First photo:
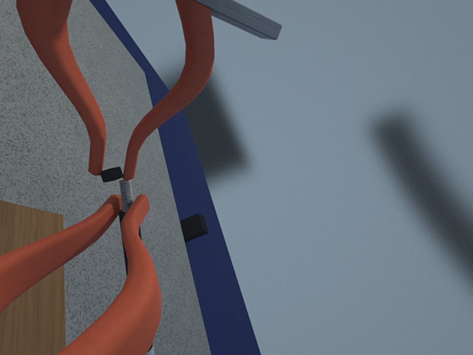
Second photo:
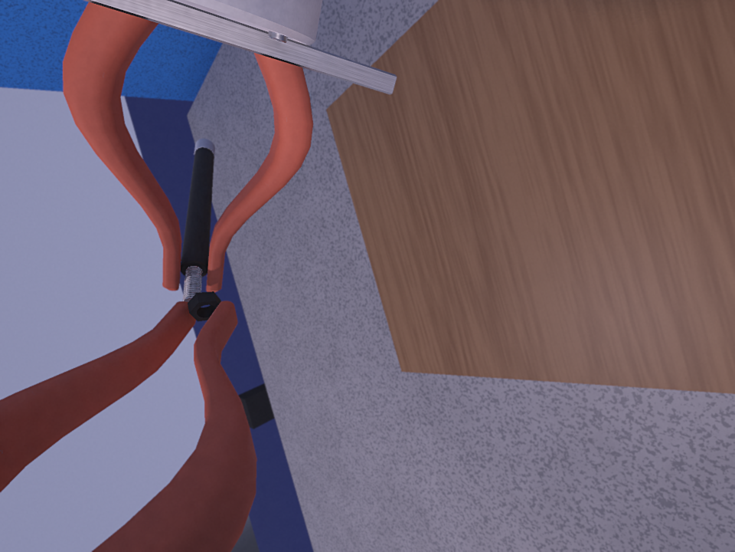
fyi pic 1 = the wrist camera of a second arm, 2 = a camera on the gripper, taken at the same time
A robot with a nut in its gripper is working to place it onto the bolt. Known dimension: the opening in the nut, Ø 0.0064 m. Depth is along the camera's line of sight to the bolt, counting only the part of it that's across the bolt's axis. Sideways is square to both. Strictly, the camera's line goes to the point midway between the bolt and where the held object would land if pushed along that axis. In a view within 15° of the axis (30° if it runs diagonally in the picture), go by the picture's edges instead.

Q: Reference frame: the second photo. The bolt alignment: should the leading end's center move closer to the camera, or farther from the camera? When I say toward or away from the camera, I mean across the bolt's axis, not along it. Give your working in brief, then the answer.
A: The second photo: leading end at (204, 301), bolt at (191, 303)
The first photo: leading end at (113, 179), bolt at (125, 180)
Let g be the gap along the axis, d the offset away from the second photo's camera, and s the offset to the right in the second photo
s ≈ 4.3 mm
In the second photo it looks -0.9 mm out along the axis: 0.76 g + 0.65 d - 0.01 s = -0.9
In the first photo it looks 1.4 mm out along the axis: 0.98 g + 0.19 d + 0.09 s = 1.4
Solving: g = 1.7 mm, d = -3.3 mm
=> Farther
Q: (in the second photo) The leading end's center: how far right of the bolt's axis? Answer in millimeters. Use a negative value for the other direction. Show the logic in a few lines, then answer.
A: Leading end at (204, 301), bolt at (191, 303)
Gap along the axis ≈ 1.6 mm
Pushed straight on, it lands at (204, 297)
Its miss has a component of 13.0 px right
Scale that way ≈ 3.04 px/mm
Offset = 13.0 / 3.04 = 4.3 mm
=> +4.3
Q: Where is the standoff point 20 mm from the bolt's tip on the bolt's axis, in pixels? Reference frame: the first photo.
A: (120, 142)
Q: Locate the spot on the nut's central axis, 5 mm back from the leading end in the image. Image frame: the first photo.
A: (110, 169)
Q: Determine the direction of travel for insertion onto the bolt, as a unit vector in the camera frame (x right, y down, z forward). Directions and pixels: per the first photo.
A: [0.01, 0.97, 0.23]
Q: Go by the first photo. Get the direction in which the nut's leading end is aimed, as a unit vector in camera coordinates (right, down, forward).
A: [0.18, 0.94, 0.28]
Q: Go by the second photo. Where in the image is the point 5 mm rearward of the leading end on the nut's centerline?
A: (206, 311)
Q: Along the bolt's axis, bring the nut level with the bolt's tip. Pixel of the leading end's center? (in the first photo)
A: (113, 182)
